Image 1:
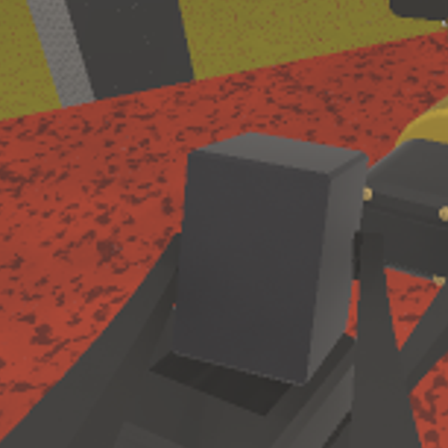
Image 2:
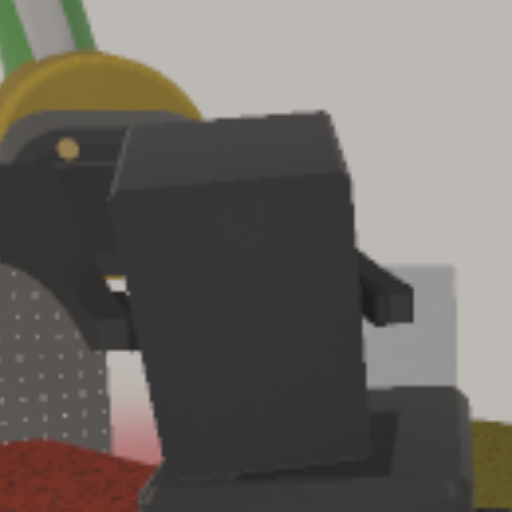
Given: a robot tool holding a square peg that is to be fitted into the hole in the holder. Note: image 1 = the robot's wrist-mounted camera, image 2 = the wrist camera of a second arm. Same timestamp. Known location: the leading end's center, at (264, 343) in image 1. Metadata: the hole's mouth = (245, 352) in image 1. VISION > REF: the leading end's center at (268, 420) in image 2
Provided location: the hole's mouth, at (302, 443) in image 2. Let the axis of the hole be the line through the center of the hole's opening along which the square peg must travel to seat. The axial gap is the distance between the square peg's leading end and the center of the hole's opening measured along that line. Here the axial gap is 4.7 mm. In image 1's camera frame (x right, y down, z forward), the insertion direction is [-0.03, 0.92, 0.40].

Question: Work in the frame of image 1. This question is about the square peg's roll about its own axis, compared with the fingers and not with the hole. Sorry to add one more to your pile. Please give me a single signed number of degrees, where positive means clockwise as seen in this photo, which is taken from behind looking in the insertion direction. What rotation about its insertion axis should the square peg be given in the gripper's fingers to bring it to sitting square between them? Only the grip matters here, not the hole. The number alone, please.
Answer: -14
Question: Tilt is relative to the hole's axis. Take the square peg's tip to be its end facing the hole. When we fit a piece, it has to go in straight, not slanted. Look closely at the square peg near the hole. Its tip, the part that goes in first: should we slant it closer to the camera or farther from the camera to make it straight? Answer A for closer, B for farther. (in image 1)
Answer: B
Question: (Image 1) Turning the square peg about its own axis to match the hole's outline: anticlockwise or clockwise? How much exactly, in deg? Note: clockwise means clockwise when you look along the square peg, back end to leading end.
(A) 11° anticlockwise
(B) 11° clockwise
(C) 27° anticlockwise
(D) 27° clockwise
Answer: B
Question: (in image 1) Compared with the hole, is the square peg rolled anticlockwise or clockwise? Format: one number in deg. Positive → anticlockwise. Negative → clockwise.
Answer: 11
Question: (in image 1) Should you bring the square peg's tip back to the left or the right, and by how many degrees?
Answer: The right, 7°
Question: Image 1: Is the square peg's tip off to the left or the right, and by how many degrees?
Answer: The left, 7°
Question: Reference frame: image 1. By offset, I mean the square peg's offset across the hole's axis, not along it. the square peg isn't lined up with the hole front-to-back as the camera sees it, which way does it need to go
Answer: back, away from the camera
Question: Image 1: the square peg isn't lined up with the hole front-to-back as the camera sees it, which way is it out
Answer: forward, toward the camera
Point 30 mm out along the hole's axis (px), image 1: (241, 252)
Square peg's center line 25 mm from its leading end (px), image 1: (274, 249)
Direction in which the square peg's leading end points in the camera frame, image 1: [-0.13, 0.97, 0.19]
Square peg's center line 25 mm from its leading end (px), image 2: (250, 295)
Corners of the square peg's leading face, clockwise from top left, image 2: (182, 386), (345, 368), (365, 458), (176, 481)
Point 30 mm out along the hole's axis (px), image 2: (288, 281)
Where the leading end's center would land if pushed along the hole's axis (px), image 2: (270, 444)
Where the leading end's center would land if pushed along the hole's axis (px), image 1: (264, 358)
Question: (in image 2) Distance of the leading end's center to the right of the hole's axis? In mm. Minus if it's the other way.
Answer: -5.7
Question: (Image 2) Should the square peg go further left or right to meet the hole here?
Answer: right
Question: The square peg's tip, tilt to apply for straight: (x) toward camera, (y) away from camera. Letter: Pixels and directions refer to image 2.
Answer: x
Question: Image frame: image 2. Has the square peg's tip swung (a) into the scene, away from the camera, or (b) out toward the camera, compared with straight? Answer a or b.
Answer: a
